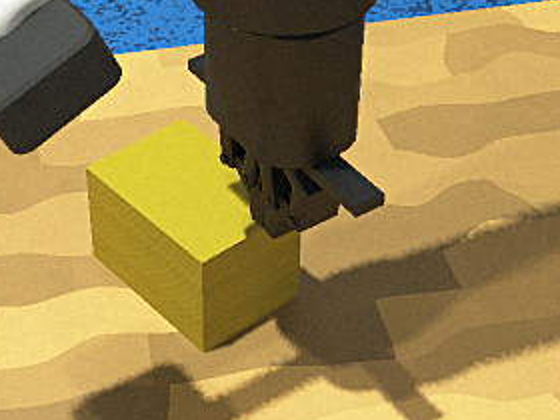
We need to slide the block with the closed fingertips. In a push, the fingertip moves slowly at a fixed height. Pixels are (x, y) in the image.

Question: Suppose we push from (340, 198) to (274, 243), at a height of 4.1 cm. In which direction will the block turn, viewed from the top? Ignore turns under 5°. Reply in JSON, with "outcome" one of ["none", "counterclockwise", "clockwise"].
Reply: {"outcome": "clockwise"}
